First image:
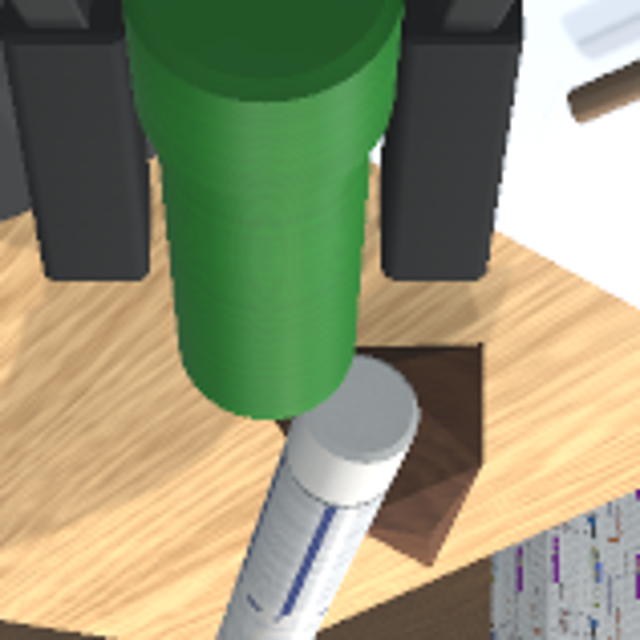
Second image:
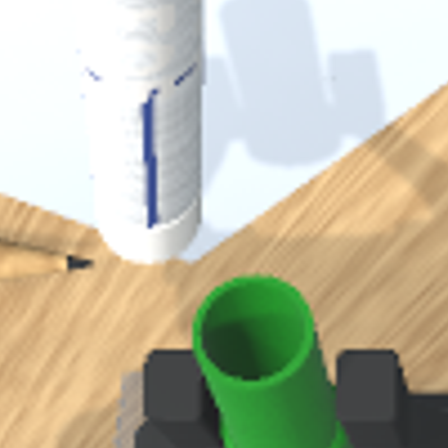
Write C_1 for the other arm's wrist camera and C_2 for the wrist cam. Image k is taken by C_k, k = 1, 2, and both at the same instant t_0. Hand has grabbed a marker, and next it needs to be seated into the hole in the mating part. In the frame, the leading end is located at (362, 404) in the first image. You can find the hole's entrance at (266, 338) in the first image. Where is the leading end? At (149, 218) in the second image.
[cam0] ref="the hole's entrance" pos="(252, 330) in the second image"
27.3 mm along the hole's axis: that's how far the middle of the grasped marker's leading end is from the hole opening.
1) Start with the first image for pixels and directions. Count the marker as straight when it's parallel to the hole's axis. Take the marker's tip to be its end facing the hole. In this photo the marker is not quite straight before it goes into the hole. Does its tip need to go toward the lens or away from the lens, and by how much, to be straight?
Toward the lens, 2°
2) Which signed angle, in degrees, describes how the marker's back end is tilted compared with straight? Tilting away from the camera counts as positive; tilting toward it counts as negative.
-2°
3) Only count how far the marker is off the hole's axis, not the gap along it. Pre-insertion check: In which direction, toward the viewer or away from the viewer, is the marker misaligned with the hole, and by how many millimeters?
Away from the viewer, 7.0 mm
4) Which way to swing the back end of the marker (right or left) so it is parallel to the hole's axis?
right
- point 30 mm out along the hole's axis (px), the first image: (268, 462)
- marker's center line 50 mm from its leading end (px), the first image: (293, 568)
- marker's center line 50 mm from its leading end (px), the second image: (141, 48)
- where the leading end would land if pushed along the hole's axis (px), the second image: (180, 294)
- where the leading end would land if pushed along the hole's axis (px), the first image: (373, 285)
